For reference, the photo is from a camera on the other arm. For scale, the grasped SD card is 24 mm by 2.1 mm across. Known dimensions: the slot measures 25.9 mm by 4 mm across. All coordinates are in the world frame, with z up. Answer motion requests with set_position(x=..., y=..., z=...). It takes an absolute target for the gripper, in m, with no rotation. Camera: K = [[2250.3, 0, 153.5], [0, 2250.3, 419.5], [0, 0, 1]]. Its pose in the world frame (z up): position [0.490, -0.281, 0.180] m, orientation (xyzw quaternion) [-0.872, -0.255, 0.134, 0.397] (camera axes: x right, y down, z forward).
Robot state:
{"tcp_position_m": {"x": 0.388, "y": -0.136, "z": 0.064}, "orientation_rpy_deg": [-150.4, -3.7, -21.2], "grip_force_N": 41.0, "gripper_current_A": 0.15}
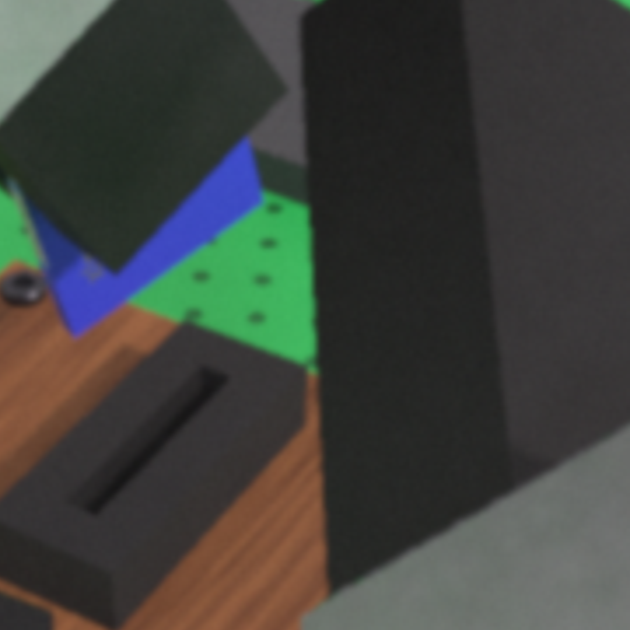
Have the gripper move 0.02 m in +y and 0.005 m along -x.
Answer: set_position(x=0.383, y=-0.116, z=0.064)

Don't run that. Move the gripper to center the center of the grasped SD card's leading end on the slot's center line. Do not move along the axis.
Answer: set_position(x=0.388, y=-0.140, z=0.064)
